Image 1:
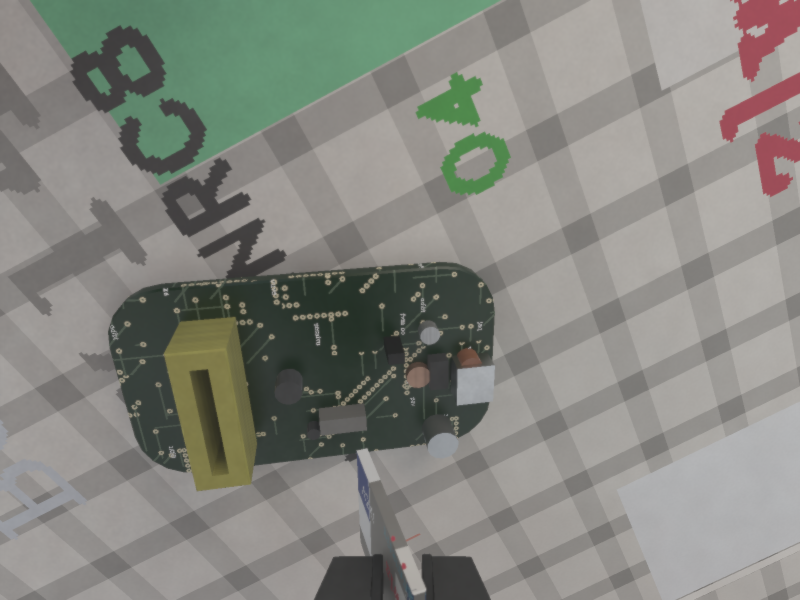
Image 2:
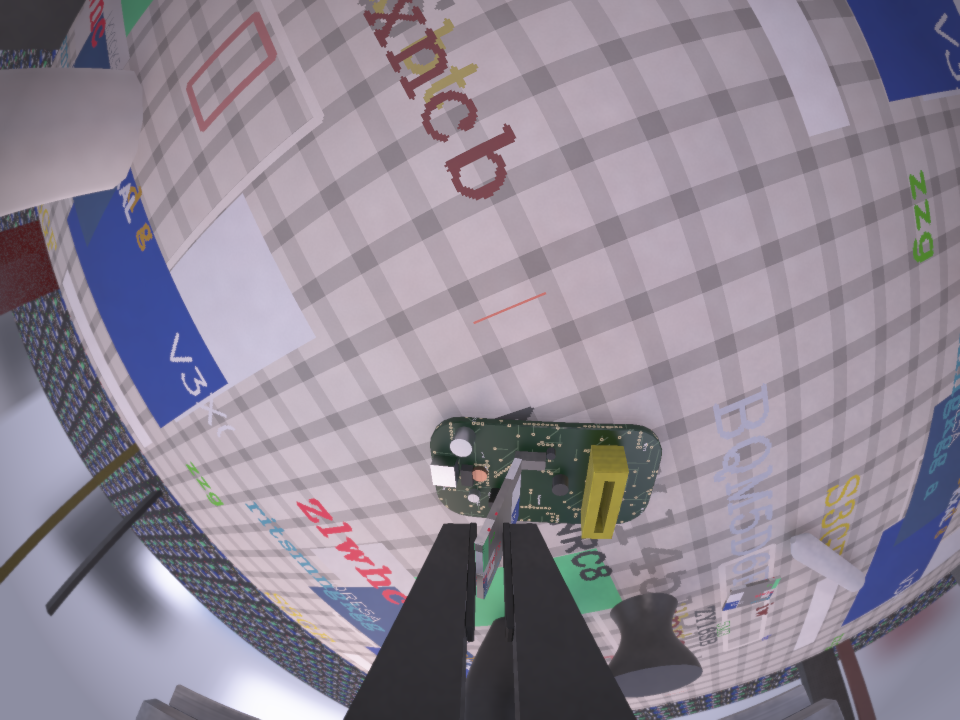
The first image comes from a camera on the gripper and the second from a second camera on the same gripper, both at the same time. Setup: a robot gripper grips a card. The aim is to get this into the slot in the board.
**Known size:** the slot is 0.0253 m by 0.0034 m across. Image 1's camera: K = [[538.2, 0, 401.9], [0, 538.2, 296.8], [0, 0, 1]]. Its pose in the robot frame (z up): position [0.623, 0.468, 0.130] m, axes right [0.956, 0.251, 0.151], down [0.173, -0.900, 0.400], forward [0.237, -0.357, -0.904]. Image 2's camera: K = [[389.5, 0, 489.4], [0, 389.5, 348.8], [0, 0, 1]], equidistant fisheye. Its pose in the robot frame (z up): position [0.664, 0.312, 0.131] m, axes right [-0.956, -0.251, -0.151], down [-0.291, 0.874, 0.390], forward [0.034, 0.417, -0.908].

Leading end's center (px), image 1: (363, 496)
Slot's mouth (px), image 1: (210, 425)
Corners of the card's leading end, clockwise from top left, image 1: (356, 450), (366, 447), (369, 538), (360, 540)
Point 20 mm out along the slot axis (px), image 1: (189, 500)
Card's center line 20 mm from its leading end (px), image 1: (393, 579)
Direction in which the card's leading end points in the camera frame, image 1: [-0.32, -0.39, 0.86]
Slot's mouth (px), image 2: (604, 508)
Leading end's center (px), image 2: (516, 489)
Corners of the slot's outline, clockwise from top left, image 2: (604, 481), (615, 481), (603, 532), (593, 532)
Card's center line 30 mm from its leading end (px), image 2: (482, 568)
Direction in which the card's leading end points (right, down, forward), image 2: [0.32, -0.37, 0.87]
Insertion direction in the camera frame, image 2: [0.15, -0.39, 0.91]
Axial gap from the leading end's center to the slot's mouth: 8 mm
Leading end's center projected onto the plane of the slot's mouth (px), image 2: (519, 471)
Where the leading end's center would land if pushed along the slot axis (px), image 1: (360, 467)
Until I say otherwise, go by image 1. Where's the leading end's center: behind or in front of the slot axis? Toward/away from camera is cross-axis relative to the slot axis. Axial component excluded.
Behind
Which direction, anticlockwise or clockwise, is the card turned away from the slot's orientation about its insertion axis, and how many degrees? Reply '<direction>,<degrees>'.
clockwise,2
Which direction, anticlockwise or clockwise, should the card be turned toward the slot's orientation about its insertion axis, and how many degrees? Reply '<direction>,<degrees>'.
anticlockwise,2
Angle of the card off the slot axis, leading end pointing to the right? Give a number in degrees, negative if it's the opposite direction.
-10
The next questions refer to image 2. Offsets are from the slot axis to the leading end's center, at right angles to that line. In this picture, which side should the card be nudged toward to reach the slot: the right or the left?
It should be nudged toward the right.
